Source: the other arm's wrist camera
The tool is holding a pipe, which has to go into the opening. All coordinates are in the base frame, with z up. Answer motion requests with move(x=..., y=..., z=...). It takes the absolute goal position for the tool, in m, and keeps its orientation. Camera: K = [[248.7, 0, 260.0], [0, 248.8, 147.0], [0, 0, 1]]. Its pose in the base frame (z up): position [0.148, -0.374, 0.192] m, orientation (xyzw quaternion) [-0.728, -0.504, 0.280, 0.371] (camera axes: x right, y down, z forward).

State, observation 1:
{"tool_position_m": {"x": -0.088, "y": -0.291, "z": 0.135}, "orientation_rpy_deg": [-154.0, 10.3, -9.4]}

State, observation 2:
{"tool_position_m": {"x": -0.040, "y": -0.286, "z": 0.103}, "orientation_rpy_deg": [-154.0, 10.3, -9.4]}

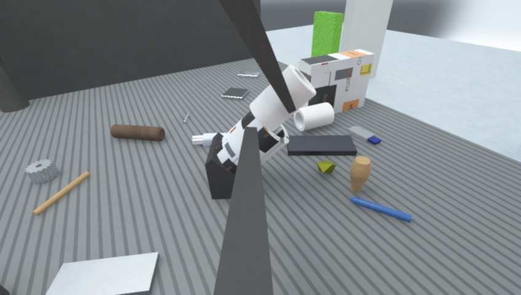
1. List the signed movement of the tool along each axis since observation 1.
{"x": 0.048, "y": 0.005, "z": -0.032}

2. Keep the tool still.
move(x=-0.040, y=-0.286, z=0.103)
